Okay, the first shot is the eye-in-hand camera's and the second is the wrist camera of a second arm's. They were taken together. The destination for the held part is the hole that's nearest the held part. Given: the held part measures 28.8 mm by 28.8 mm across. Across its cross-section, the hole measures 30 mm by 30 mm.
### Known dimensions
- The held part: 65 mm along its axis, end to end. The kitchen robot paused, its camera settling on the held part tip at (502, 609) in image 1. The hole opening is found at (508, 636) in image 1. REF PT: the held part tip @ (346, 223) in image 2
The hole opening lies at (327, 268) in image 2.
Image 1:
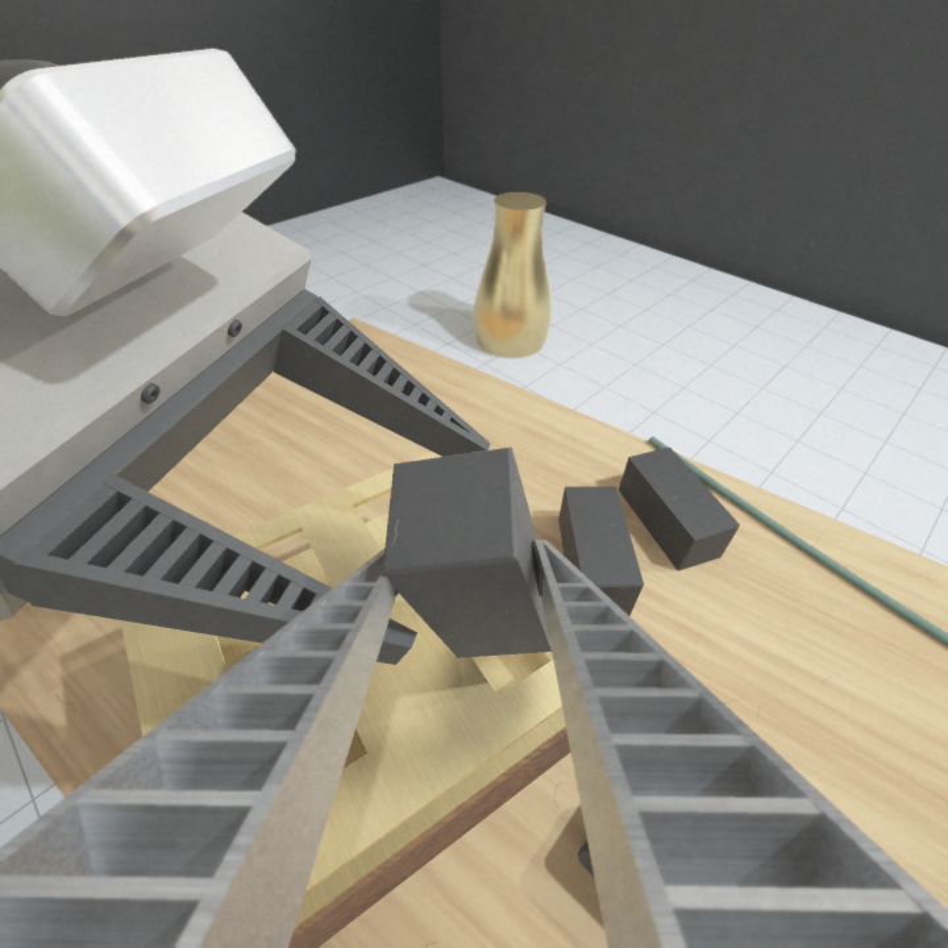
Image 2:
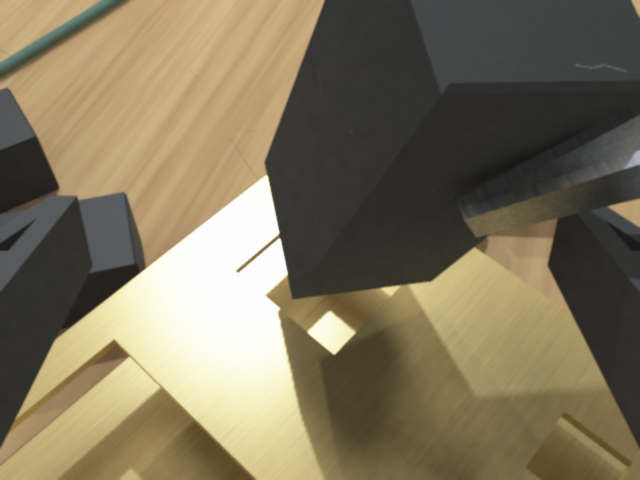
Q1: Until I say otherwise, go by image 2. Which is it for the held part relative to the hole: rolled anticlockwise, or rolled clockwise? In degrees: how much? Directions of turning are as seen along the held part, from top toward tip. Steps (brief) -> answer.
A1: Across its tip, its midline runs from (331, 163) to (362, 287)
Matched to the hole, that would run from (298, 175) to (395, 272)
So it's rolled about 34° clockwise
So: 34 deg clockwise
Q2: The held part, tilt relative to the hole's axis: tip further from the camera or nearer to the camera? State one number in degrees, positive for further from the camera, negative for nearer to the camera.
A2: 9
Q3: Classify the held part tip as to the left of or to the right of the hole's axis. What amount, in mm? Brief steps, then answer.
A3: Tip at (346, 223), hole at (327, 268)
Gap along the axis ≈ 21.1 mm
Pushed straight in, it lands at (338, 278)
Its miss has a component of 12.1 px to the right
Scale that way ≈ 4.4 px/mm
Offset = 12.1 / 4.4 = 2.7 mm
So: 2.7 mm right
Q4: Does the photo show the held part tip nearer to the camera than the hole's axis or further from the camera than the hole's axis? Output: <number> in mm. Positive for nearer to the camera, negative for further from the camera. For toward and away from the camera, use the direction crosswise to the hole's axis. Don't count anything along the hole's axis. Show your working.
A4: Image 2: tip at (346, 223), hole at (327, 268)
Image 1: tip at (502, 609), hole at (508, 636)
Let g be the gap along the axis, d the offset away from image 2's camera, and s the offset to the right in image 2
s ≈ 2.7 mm
In image 2 it looks 9.4 mm out along the axis: 0.54 g + 0.84 d - 0.01 s = 9.4
In image 1 it looks -2.8 mm across the axis (right is positive): 0.98 d - 0.22 s = -2.8
Solving: g = 21.0 mm, d = -2.3 mm
So: 2.3
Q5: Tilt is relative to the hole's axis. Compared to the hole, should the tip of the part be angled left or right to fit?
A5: Right.
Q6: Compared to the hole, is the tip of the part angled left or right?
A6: Left.
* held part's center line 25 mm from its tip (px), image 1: (486, 578)
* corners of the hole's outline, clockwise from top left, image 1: (449, 624), (517, 585), (569, 648), (498, 696)
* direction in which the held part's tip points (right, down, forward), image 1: [0.22, 0.56, 0.80]
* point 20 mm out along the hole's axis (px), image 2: (333, 216)
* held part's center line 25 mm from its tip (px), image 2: (391, 160)
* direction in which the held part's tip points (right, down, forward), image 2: [-0.26, 0.39, 0.88]
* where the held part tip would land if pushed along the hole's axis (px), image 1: (499, 640)
